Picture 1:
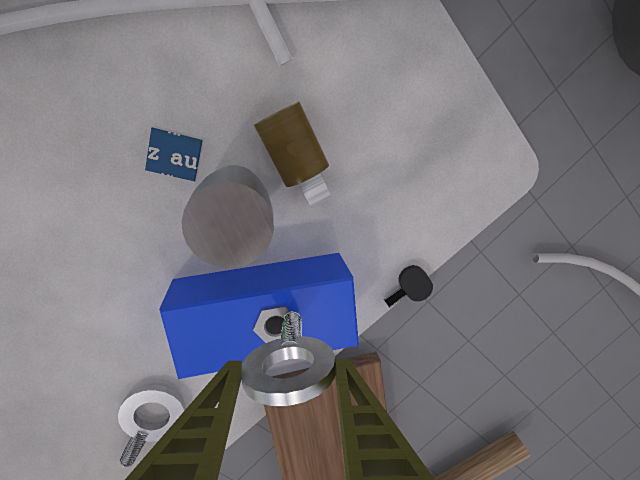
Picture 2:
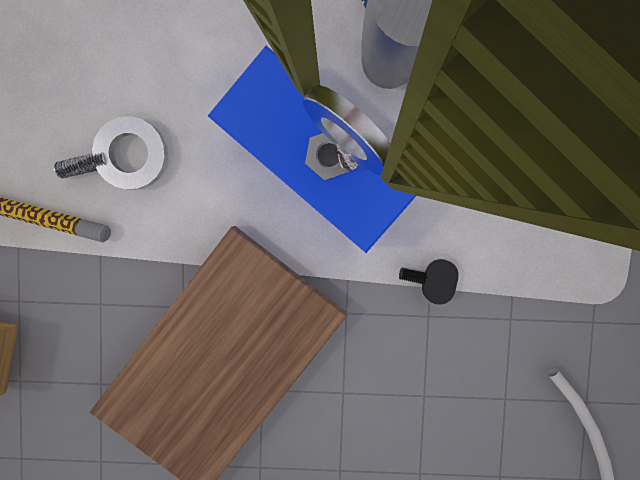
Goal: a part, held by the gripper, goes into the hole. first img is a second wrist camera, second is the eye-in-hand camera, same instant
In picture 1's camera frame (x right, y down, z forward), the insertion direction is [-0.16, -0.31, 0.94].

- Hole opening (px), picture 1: (276, 326)
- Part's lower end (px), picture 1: (292, 319)
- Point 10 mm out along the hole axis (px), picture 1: (277, 339)
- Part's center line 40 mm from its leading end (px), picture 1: (287, 379)
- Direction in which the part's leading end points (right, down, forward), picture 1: [-0.03, -0.29, 0.96]
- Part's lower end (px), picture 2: (349, 160)
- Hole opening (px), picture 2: (329, 154)
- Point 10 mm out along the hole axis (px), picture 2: (329, 150)
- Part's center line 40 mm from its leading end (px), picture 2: (349, 125)
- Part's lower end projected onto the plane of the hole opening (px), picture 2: (348, 161)
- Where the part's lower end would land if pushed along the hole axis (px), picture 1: (291, 317)
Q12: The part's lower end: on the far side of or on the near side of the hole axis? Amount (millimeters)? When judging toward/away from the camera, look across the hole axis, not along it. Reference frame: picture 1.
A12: Near side, 3.1 mm
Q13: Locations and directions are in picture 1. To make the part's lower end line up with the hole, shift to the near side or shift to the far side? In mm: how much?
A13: Far side, 3.1 mm
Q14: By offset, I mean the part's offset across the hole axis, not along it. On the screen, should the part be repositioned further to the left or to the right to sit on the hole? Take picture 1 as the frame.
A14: It should be repositioned further to the left.
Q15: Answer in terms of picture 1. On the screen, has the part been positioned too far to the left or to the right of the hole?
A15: It has been positioned too far to the right.
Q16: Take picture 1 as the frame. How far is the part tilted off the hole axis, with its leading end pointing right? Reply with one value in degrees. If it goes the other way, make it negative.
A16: +7
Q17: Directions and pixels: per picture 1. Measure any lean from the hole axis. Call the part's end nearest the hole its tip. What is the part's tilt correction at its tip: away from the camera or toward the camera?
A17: The tip needs 2° toward the camera.
